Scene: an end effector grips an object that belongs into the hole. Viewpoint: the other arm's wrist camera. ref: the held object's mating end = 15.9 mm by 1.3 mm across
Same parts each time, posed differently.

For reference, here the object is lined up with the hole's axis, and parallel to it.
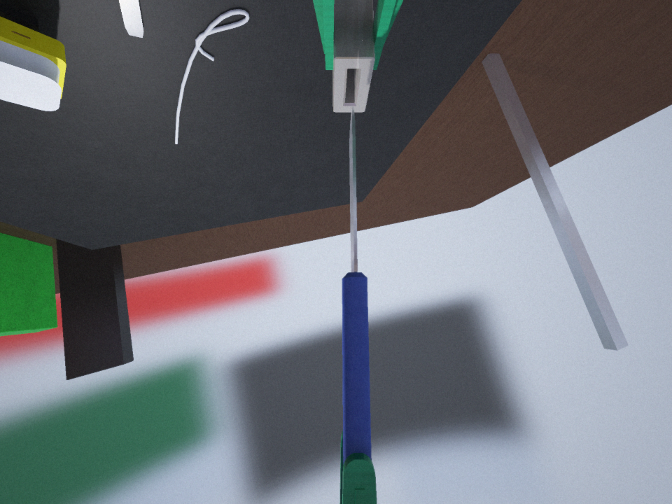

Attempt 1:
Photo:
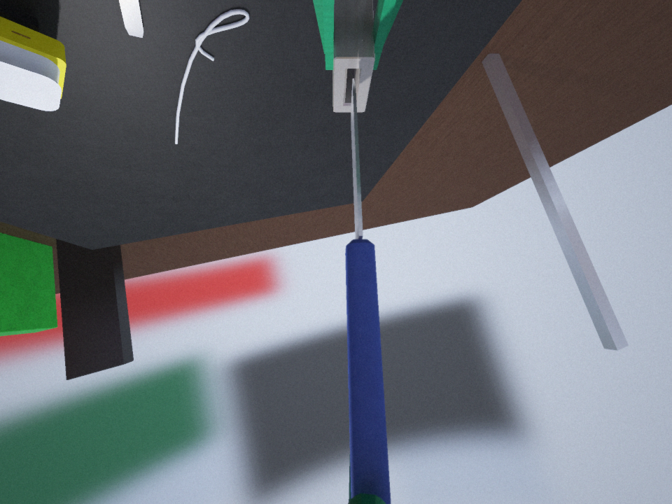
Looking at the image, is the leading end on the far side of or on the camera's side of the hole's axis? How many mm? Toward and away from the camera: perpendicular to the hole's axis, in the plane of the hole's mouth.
4.8 mm to the camera's side

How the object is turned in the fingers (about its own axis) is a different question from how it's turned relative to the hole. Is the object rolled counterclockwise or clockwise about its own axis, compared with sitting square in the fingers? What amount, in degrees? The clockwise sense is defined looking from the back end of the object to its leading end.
6.0 deg clockwise

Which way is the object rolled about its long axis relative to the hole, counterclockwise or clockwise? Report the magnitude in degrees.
1.7 deg counterclockwise
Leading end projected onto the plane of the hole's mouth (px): x=352, y=80

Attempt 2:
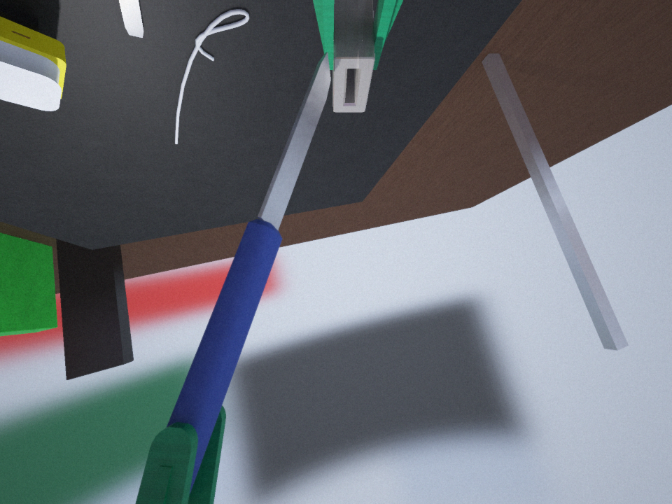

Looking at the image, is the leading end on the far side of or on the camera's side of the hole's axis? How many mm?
13.6 mm to the camera's side

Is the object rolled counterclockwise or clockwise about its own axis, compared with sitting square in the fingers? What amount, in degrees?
5.3 deg counterclockwise

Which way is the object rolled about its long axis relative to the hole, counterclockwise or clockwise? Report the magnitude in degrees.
6.6 deg counterclockwise
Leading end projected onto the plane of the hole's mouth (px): x=328, y=63

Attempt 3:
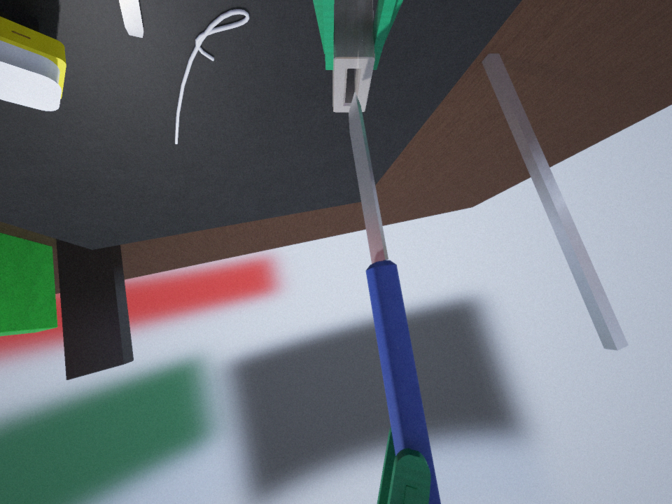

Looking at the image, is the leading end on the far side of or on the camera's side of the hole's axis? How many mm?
3.9 mm to the camera's side

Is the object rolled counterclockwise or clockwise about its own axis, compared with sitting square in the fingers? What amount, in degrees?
15.3 deg clockwise

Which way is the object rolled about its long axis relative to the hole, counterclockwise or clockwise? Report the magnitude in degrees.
7.7 deg clockwise
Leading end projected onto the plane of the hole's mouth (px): x=351, y=82

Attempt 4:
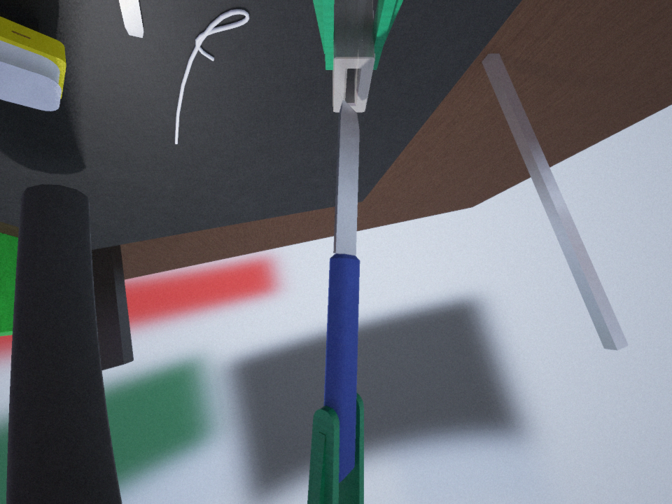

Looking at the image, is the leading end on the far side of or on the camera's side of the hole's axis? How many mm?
5.1 mm to the far side

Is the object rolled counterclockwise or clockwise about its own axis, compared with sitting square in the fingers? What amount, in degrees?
0.8 deg clockwise

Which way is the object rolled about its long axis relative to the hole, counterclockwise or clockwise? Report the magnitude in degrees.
36.7 deg counterclockwise
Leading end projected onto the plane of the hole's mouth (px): x=350, y=97

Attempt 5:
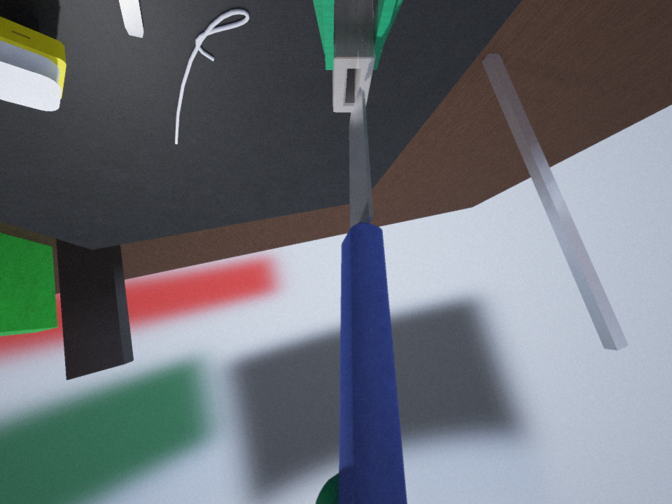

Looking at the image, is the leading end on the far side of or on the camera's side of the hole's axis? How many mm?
3.1 mm to the camera's side

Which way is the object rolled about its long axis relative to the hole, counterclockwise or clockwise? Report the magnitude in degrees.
14.3 deg clockwise
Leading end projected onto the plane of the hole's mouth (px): x=355, y=83

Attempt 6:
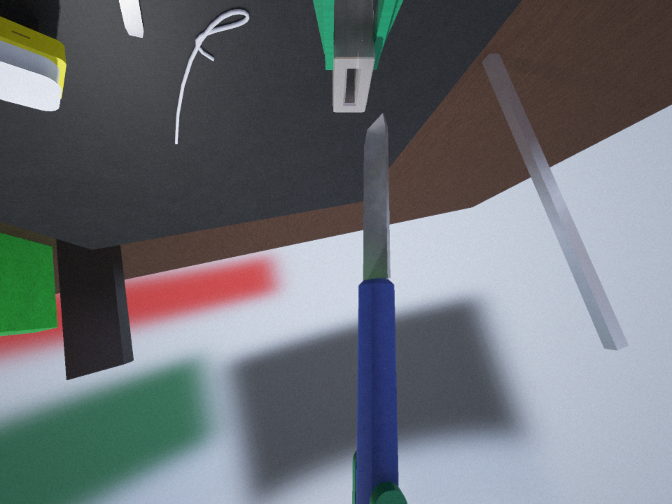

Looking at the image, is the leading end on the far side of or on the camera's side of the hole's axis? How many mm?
1.6 mm to the far side

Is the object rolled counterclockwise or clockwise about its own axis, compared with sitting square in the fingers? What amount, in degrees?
14.8 deg clockwise

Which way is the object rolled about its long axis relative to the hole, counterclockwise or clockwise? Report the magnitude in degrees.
25.3 deg clockwise
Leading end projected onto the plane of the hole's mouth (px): x=374, y=89

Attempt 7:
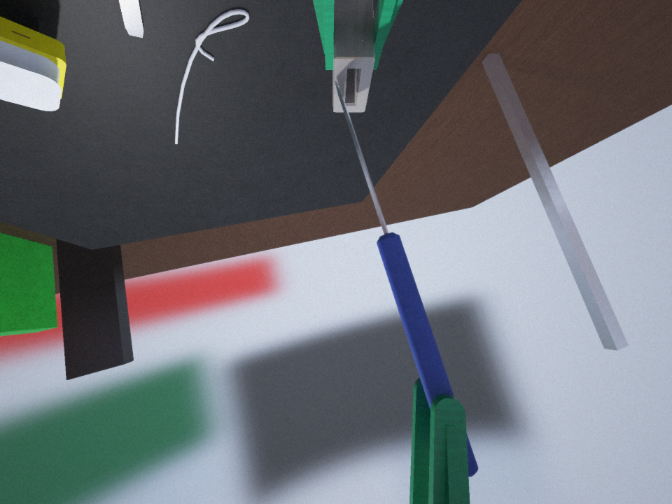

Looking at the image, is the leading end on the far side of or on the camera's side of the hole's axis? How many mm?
0.7 mm to the camera's side

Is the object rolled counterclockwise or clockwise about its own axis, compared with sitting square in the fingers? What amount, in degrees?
17.9 deg counterclockwise

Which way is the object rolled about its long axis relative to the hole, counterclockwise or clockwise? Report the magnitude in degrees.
17.8 deg counterclockwise
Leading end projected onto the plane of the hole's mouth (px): x=338, y=88
